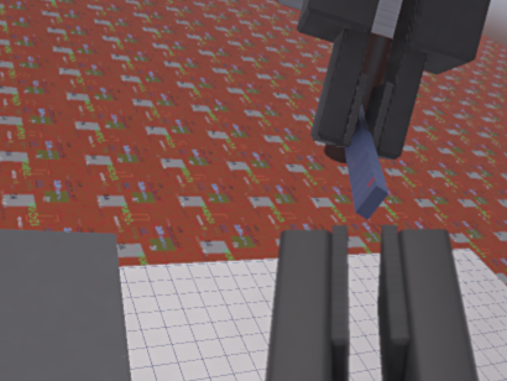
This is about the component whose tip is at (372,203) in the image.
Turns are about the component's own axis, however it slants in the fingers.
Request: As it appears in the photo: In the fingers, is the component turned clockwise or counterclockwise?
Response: Clockwise

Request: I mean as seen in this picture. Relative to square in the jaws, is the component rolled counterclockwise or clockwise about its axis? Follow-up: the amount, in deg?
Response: 18 degrees clockwise
